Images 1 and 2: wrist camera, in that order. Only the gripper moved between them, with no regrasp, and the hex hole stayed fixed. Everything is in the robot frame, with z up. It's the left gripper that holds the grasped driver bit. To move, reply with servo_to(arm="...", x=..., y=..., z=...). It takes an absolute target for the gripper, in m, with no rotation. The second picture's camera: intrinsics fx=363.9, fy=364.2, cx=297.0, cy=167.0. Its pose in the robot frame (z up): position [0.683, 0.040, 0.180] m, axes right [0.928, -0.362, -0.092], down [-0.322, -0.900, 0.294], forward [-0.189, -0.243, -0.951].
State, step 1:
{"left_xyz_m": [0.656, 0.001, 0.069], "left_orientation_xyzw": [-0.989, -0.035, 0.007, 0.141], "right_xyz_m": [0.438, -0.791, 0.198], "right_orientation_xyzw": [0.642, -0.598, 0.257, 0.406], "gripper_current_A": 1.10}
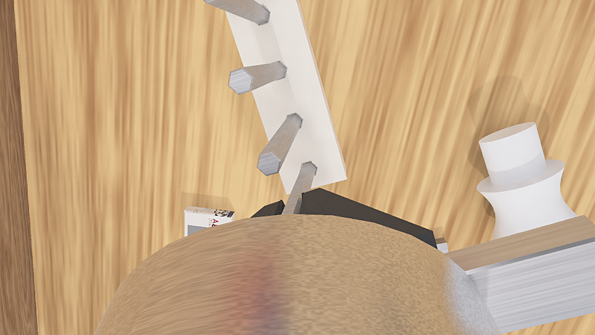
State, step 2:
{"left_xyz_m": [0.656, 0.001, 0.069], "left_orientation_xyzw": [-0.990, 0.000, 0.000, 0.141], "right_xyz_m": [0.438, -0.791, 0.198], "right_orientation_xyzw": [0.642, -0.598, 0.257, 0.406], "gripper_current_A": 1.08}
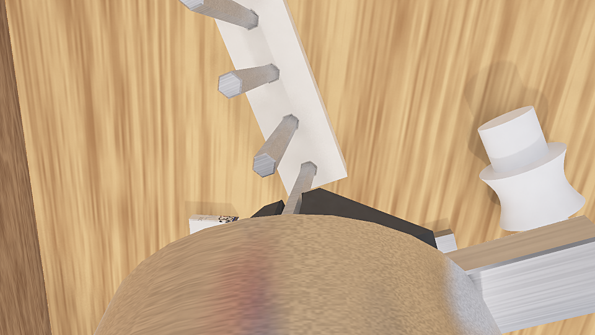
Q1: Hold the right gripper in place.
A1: servo_to(arm="right", x=0.438, y=-0.791, z=0.198)
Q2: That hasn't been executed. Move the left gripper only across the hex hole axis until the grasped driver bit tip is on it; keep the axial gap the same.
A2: servo_to(arm="left", x=0.656, y=0.001, z=0.069)
